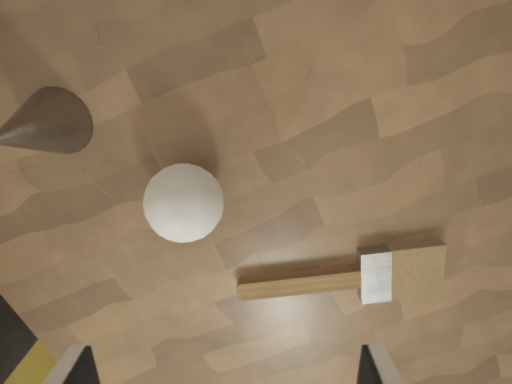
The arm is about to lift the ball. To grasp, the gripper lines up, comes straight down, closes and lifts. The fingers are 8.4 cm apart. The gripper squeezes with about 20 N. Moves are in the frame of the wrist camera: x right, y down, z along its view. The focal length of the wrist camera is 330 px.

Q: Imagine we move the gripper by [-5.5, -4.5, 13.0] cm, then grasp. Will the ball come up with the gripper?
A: Yes

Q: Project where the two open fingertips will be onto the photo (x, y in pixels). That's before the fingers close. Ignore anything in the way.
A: [108, 208] and [225, 207]

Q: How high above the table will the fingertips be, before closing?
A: 3.5 cm
